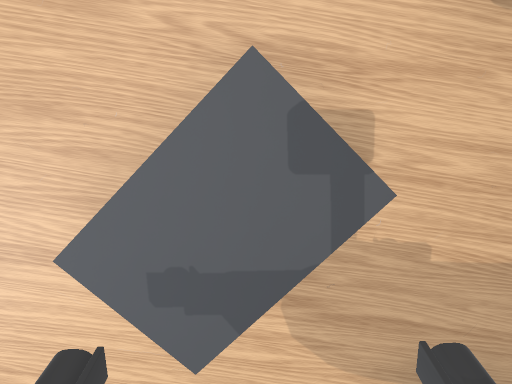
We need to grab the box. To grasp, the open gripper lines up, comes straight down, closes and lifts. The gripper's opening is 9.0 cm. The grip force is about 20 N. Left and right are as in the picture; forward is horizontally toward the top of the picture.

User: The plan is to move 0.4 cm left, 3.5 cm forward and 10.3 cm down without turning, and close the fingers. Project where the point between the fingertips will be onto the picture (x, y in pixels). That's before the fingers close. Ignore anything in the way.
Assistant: (251, 164)

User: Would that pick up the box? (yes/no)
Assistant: no

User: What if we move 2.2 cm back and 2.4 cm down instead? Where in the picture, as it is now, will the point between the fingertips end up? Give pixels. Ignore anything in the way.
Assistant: (260, 365)

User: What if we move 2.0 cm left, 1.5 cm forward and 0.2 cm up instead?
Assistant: (190, 315)

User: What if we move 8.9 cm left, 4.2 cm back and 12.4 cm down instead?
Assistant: (111, 282)

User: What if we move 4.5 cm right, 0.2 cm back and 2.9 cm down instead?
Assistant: (386, 310)

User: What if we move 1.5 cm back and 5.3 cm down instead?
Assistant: (259, 304)

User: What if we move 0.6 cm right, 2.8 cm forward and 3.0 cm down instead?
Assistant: (279, 229)

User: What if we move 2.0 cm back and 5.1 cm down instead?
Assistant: (259, 318)

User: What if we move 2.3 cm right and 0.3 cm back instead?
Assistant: (340, 366)
